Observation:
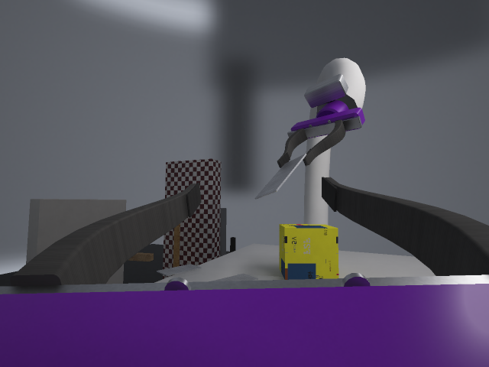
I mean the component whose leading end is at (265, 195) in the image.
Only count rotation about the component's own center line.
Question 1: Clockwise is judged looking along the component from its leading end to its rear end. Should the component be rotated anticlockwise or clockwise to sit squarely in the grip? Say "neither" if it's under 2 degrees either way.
Clockwise
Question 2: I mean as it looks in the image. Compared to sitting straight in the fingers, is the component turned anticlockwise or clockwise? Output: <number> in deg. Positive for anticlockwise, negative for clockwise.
16
